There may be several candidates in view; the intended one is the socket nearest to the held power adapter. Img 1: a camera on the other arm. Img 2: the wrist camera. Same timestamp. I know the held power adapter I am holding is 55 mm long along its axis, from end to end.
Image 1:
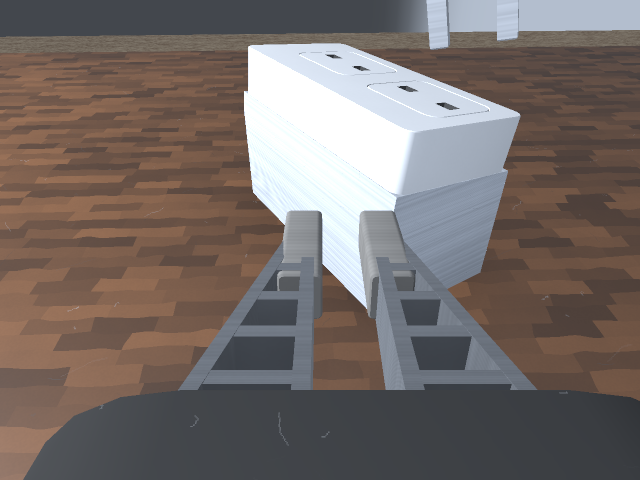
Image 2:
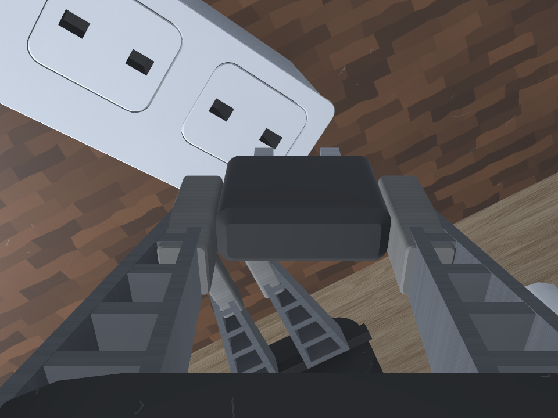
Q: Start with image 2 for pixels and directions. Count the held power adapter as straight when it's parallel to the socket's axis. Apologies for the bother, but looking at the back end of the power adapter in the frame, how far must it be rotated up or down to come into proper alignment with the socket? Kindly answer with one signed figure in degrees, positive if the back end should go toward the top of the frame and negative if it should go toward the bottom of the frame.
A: +4°
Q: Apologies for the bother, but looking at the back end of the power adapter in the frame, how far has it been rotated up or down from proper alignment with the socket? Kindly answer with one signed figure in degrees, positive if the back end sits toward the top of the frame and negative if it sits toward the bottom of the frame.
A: -4°
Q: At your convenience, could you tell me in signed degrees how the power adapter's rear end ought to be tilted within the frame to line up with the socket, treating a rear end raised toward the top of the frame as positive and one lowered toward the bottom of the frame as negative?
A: +4°
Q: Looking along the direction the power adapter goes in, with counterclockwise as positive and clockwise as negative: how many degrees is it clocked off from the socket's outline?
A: 35°
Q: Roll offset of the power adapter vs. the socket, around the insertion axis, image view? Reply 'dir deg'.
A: ccw 35
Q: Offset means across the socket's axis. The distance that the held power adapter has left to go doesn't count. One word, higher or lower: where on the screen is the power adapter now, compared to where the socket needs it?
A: lower
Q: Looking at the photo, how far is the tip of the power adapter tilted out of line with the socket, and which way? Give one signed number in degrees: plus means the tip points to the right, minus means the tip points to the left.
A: 16°
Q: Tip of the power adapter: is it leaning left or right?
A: Right.
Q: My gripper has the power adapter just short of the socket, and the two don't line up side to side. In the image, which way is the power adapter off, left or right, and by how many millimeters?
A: Right, 12.1 mm
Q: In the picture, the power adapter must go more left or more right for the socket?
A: More left
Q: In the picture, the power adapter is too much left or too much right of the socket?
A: Too much right
